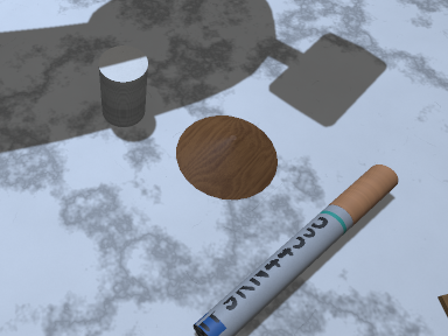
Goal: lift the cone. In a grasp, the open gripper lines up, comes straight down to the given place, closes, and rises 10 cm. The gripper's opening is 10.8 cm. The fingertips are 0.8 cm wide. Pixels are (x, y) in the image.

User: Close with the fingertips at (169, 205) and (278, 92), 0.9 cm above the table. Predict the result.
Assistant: It slips out of the fingers as they lift.
